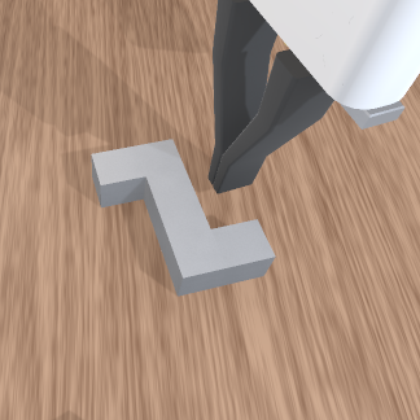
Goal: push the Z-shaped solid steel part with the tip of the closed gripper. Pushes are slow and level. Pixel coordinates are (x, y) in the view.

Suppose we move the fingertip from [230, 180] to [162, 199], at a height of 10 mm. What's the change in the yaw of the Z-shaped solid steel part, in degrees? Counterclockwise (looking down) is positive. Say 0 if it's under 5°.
22
